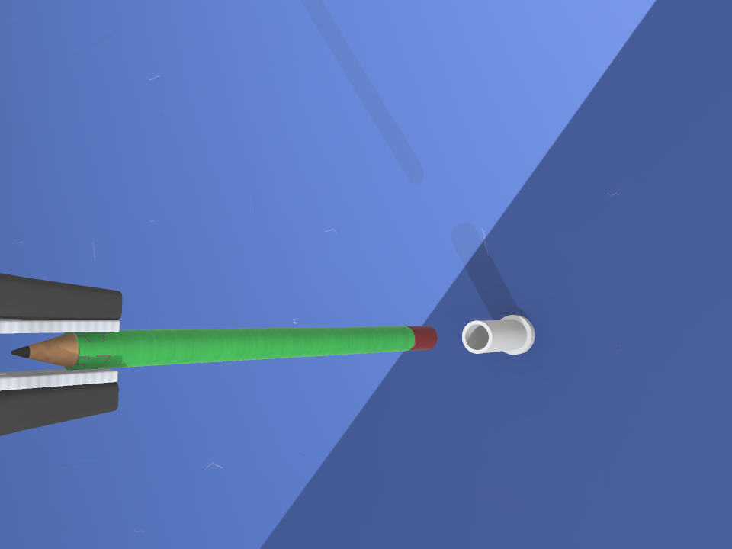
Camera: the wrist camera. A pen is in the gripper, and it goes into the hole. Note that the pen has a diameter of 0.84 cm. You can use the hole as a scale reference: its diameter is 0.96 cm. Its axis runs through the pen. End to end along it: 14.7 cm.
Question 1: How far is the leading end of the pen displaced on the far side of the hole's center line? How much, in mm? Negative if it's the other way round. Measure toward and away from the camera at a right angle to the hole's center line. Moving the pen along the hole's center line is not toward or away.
7.0
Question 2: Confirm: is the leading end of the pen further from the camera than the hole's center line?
Yes
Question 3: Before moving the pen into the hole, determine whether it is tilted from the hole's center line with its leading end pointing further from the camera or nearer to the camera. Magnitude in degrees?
Nearer, 5°
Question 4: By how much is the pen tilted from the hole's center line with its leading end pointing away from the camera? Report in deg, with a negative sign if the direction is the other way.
-5
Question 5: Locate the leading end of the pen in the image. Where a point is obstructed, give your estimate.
(429, 337)
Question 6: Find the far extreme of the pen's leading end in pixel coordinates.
(421, 338)
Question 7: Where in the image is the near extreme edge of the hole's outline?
(488, 336)
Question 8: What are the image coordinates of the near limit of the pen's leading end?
(436, 337)
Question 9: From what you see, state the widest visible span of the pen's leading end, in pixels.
18 px
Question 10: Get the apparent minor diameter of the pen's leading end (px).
15 px
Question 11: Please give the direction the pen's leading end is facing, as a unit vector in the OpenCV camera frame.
[0.63, 0.04, 0.78]
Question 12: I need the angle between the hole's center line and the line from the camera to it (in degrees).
25°
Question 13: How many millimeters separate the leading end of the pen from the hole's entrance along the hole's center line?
24.2 mm
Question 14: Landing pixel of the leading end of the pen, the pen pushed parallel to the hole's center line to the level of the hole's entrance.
(460, 335)
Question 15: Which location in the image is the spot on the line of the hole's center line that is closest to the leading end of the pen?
(446, 339)
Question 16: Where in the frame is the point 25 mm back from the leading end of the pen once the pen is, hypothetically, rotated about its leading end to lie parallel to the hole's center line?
(391, 339)
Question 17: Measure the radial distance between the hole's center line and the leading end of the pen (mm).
7.0 mm
